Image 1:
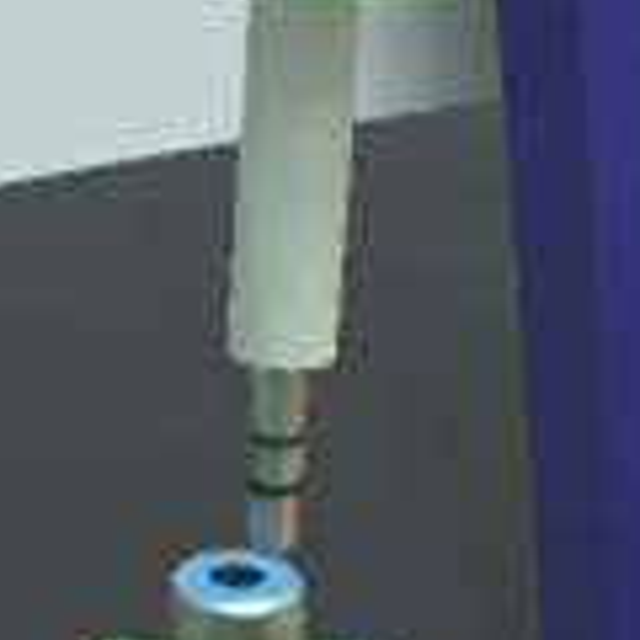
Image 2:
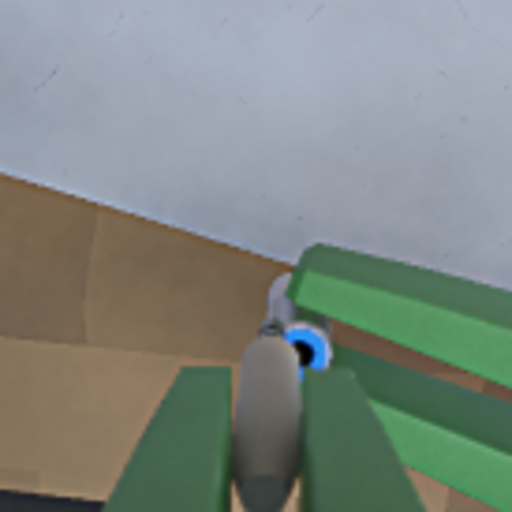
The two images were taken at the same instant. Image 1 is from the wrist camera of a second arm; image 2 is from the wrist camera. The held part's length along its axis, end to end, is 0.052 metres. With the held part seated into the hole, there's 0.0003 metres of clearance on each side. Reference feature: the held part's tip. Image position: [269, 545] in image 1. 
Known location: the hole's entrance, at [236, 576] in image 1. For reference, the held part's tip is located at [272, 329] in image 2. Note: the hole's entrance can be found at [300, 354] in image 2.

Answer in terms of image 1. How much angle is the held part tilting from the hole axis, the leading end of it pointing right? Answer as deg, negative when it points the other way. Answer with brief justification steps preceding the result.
Leading end at [269, 545]
30 mm back along its center line: [297, 114]
If it were straight, that would be at [286, 116]
The difference has a component of 10.8 px right
At about 15.95 px/mm, that's 10.8 / 15.95 = 0.7 mm
Its tail end leans asin(0.7 / 30) = 1° that way, so its leading end points left
Final answer: -1

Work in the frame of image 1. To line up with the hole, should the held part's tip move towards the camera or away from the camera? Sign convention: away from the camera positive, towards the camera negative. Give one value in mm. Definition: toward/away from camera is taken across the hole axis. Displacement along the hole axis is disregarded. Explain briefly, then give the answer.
Image 1: leading end at [269, 545], hole at [236, 576]
Image 2: leading end at [272, 329], hole at [300, 354]
Let g be the gap along the axis, d the offset away from image 1's camera, and s the offset to the right in image 1
s ≈ 2.2 mm
In image 1 it looks 2.2 mm out along the axis: 0.9 g + 0.44 d = 2.2
In image 2 it looks -3.4 mm across the axis (right is positive): -0.92 d + 0.38 s = -3.4
Solving: g = 0.2 mm, d = 4.6 mm
Final answer: -4.6

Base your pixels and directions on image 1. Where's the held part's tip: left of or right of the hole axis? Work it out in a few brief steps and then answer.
Leading end at [269, 545], hole at [236, 576]
Gap along the axis ≈ 0.2 mm
Pushed straight in, it lands at [269, 548]
Its miss has a component of 31.9 px right
Scale that way ≈ 14.76 px/mm
Offset = 31.9 / 14.76 = 2.2 mm
Final answer: Right
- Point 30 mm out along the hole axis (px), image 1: [250, 133]
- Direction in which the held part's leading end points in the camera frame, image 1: [-0.08, 0.86, 0.50]
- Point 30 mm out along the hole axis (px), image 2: [305, 447]
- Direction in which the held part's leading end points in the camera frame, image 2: [-0.09, -0.38, 0.92]
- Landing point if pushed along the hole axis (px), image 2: [272, 328]

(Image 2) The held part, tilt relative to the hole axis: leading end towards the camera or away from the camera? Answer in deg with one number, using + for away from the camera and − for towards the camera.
2

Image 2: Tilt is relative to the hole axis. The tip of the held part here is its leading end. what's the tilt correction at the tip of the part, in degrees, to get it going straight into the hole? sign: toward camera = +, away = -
+2°
